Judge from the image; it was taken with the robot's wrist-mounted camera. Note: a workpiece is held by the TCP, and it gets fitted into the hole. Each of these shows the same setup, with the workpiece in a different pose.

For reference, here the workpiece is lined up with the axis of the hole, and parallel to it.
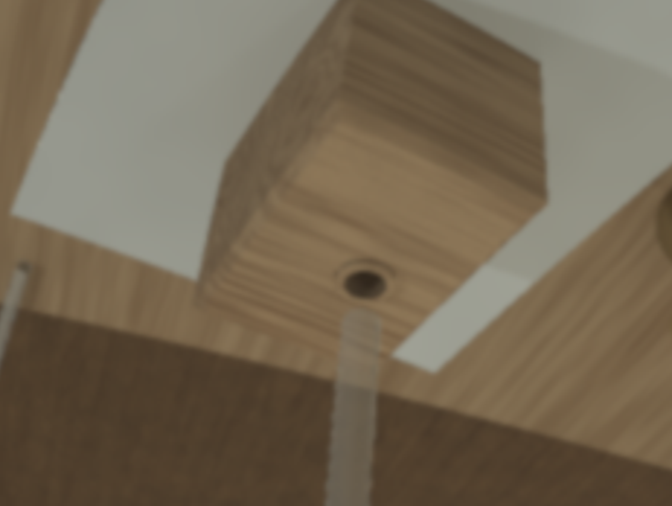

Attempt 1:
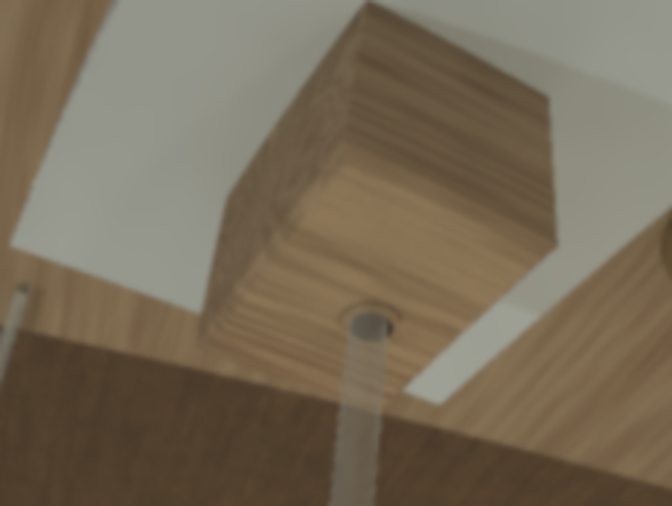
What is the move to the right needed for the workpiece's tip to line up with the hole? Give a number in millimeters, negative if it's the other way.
0.5
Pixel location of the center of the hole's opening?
(371, 327)

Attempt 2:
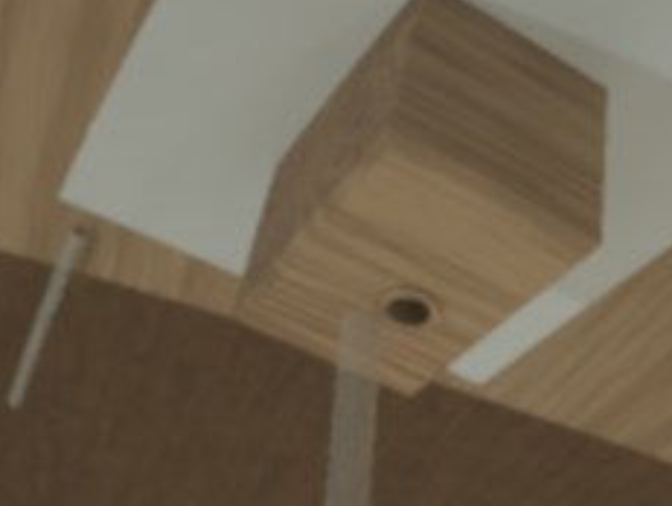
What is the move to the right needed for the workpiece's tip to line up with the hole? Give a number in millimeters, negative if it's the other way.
7.0
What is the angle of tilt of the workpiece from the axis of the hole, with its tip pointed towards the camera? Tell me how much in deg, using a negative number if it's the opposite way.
-3
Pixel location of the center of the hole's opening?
(408, 311)

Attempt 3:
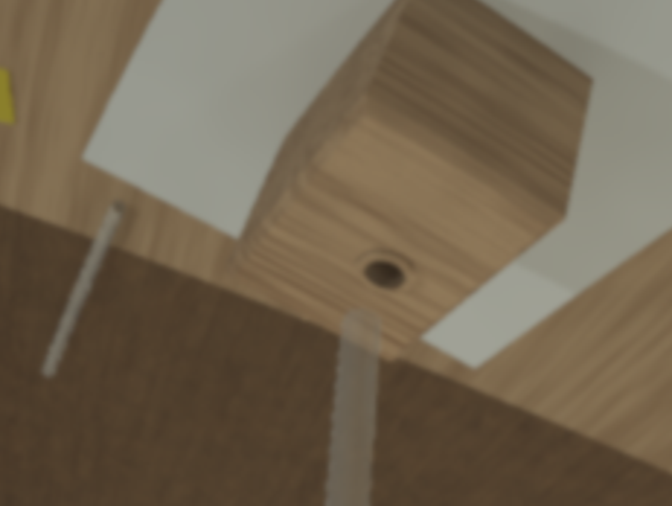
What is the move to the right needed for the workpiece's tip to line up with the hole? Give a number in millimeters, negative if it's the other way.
1.3
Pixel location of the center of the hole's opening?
(384, 275)

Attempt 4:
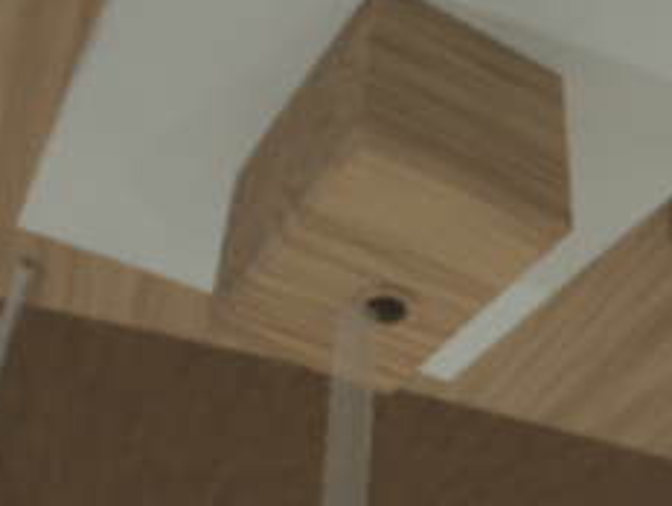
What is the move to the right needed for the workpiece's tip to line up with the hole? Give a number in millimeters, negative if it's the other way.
4.3
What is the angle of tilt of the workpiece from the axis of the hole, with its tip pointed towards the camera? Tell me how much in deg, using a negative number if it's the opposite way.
-1
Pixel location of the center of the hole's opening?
(384, 310)

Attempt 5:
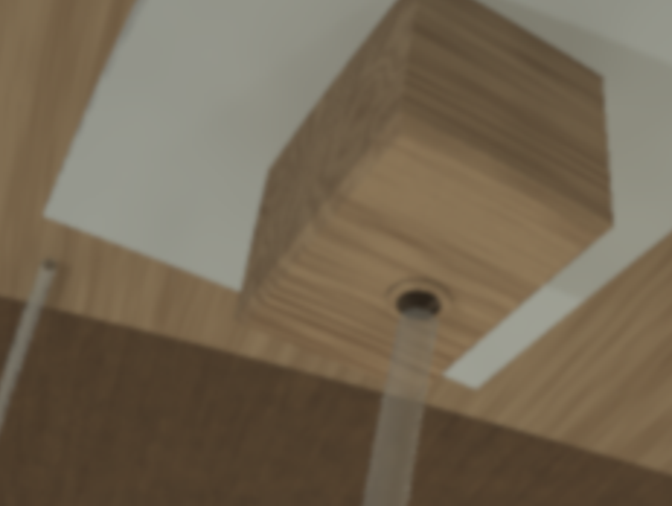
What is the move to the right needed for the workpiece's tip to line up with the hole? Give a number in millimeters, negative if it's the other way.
-0.2
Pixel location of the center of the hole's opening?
(418, 304)

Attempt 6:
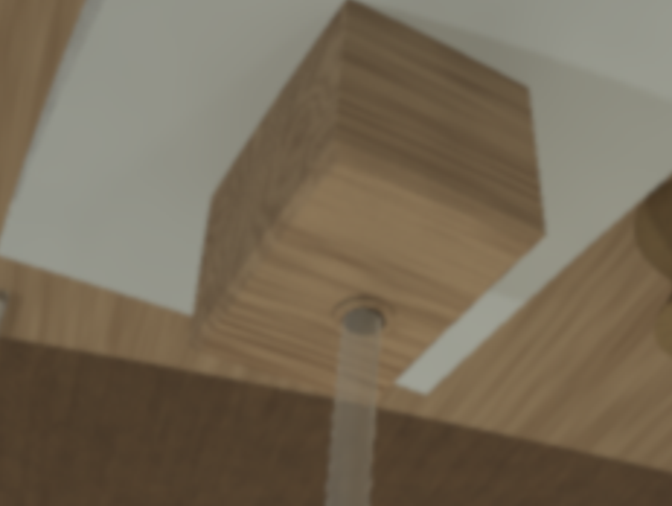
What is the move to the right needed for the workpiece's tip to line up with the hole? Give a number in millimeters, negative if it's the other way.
0.3
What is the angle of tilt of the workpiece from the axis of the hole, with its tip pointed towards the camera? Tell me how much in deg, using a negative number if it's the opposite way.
0
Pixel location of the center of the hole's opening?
(363, 321)

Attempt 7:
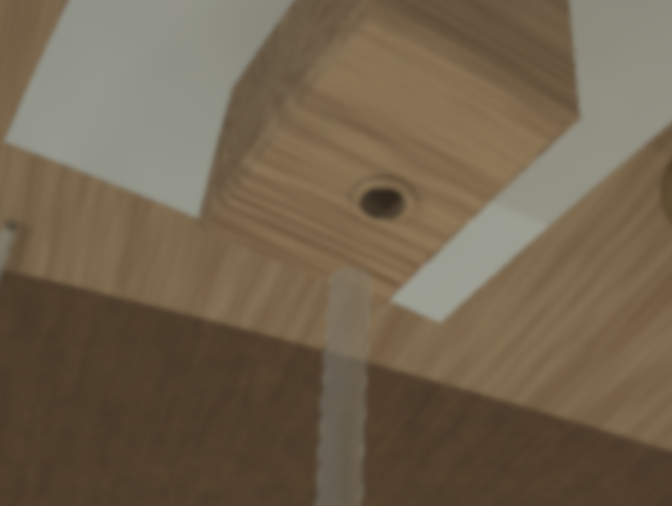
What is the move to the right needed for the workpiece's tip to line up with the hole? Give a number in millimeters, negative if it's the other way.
3.7
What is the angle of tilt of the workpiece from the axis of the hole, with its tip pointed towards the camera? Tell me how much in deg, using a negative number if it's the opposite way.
8
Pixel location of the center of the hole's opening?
(382, 203)
